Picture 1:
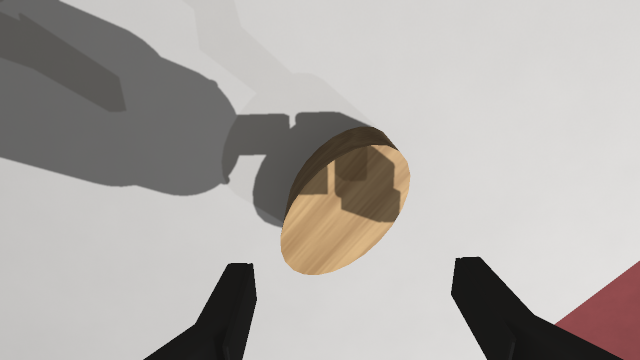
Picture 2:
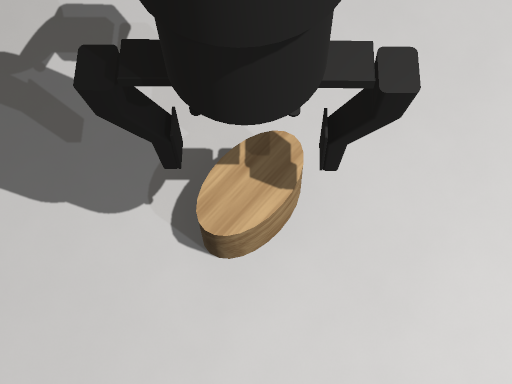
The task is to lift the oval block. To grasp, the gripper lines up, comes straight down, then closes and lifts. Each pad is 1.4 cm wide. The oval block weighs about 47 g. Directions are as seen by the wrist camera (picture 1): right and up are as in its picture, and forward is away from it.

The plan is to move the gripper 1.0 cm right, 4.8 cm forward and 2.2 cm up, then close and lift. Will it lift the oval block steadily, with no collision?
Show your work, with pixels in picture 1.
Open fingertips: (297, 202) and (434, 198)
Their height above the table: 2.0 cm
Way in: a finger hits the oval block at (295, 231).
Answer: No.

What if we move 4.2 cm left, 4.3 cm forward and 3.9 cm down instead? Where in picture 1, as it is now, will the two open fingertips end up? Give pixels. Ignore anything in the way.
(179, 339) and (321, 336)
